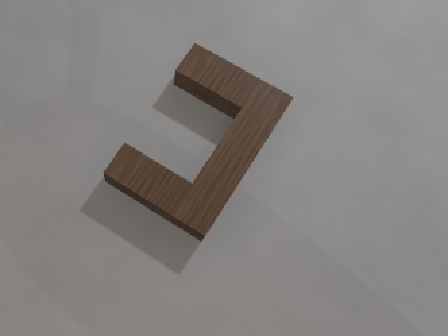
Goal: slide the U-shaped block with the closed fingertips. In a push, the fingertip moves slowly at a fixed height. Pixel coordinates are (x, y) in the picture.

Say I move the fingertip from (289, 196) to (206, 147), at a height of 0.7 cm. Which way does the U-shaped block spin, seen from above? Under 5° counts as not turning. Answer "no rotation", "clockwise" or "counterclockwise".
no rotation
